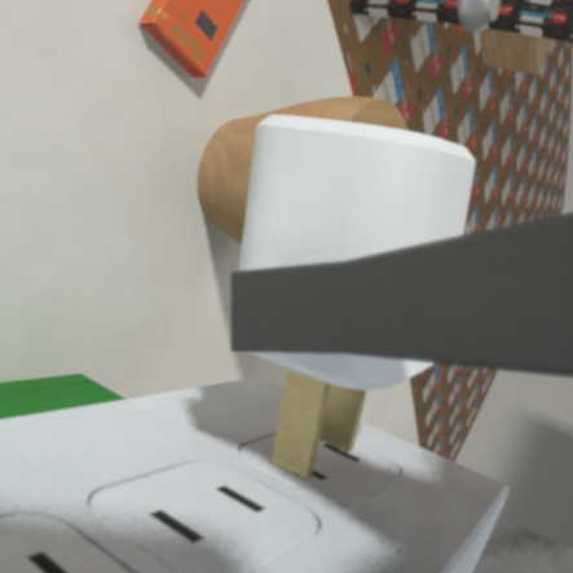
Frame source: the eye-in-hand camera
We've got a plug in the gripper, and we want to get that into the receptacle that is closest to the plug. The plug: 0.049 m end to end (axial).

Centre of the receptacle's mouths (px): (324, 460)
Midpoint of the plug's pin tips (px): (313, 457)
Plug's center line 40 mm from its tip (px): (360, 197)
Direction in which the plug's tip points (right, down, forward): [-0.11, 0.94, 0.31]
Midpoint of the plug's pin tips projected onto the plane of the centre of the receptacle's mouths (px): (311, 464)
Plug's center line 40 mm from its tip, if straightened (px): (386, 202)
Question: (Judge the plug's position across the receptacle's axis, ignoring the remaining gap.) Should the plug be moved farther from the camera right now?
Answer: Yes
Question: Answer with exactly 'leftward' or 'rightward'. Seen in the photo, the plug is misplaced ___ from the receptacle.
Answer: leftward
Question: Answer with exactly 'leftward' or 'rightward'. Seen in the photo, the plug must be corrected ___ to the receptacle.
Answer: rightward
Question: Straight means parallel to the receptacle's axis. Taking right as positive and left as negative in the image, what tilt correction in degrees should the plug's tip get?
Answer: -5°
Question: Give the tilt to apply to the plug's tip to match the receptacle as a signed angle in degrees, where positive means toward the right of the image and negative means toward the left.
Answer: -5°
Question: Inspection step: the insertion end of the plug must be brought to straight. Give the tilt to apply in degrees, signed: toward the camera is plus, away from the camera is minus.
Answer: 6°
